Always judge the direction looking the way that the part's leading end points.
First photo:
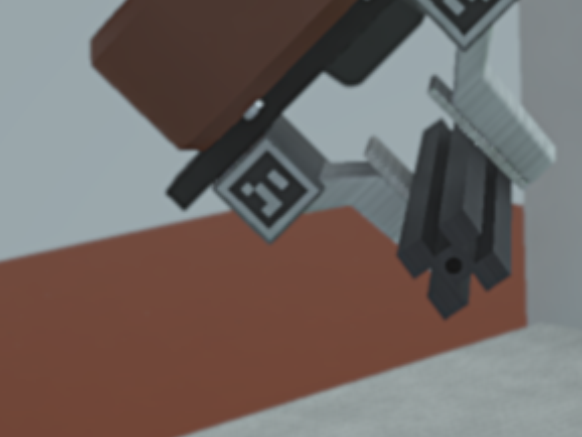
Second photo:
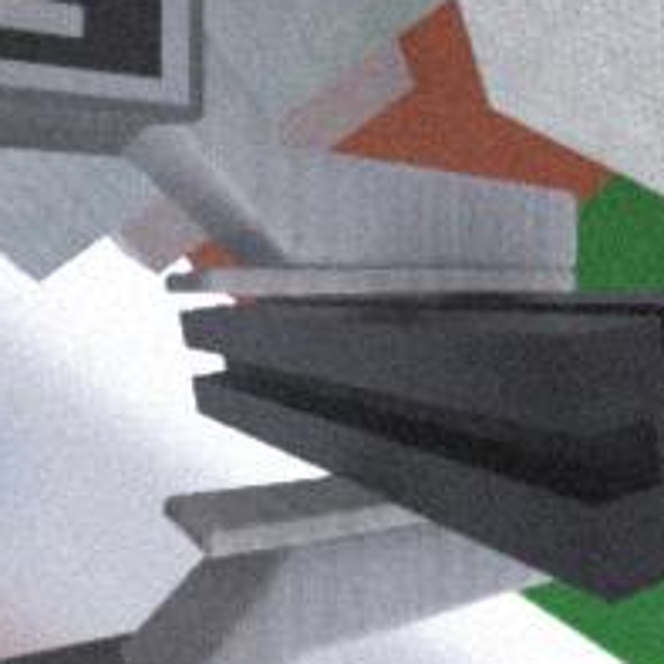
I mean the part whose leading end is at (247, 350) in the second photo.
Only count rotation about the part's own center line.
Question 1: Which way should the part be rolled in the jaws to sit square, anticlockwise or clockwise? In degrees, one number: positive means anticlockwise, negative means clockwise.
-9

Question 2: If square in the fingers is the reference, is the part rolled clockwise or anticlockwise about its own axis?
anticlockwise
